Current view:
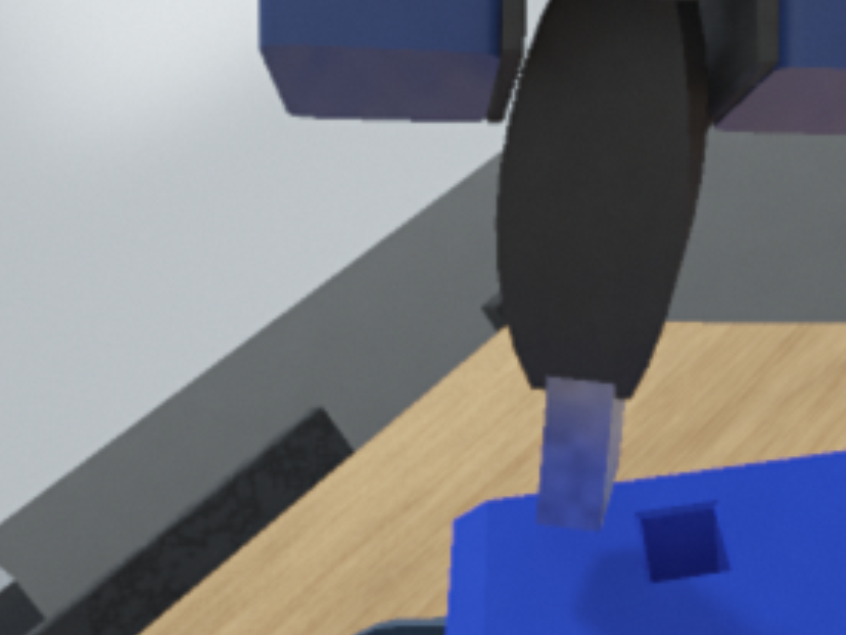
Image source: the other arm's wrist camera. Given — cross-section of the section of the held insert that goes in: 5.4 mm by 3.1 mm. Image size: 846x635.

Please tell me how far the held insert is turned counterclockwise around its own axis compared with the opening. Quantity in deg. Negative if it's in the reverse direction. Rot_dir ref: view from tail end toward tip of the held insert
-13
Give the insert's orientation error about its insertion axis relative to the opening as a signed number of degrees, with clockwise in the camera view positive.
13°
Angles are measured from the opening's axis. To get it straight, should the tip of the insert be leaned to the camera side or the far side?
Lean it 6° to the camera side.
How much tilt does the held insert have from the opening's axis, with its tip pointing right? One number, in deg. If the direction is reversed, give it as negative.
-8
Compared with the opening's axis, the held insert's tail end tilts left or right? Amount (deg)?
Right, 8 degrees
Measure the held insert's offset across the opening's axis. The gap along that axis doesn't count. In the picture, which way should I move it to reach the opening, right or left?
right
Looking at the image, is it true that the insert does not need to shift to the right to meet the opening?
No
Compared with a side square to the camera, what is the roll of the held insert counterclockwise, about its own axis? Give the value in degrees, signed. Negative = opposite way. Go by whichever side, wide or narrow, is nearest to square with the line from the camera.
-8
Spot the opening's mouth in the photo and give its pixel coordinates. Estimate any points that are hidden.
[684, 540]
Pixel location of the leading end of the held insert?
[578, 496]
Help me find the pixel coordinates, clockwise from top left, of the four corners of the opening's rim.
[639, 514], [714, 503], [731, 567], [651, 580]
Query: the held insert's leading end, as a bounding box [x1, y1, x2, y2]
[535, 462, 618, 533]
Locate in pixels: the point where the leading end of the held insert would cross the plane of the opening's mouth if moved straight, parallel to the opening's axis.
[581, 545]
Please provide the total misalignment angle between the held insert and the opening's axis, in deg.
10 degrees
